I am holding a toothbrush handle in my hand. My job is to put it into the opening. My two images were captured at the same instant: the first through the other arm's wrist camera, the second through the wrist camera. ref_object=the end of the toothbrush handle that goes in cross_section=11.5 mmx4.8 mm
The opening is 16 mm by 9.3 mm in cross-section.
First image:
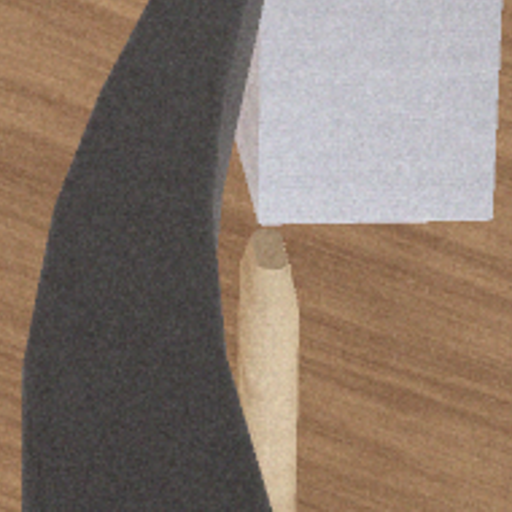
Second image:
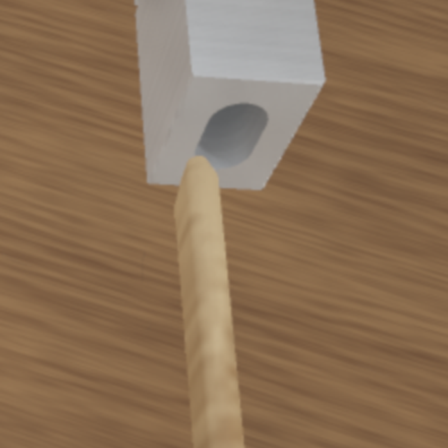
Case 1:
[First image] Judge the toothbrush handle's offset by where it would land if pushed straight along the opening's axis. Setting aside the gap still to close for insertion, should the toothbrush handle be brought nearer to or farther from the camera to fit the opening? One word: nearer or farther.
farther
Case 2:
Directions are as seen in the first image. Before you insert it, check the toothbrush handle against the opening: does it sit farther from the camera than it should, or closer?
Closer
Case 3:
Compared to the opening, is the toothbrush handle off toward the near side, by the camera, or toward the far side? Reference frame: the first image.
Toward the near side, 4.0 mm.
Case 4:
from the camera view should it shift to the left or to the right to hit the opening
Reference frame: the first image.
to the right
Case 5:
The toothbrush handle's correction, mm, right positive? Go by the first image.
6.7 mm
